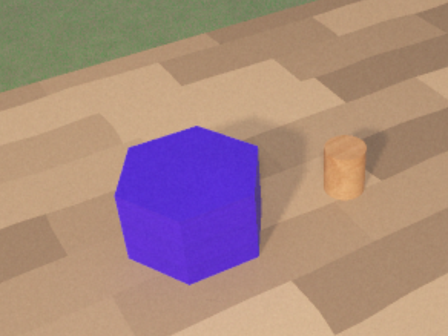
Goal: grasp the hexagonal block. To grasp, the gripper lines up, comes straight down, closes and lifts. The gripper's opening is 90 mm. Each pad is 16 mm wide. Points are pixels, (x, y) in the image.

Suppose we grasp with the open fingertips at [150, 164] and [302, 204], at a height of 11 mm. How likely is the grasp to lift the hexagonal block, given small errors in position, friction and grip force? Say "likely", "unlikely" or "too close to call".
too close to call
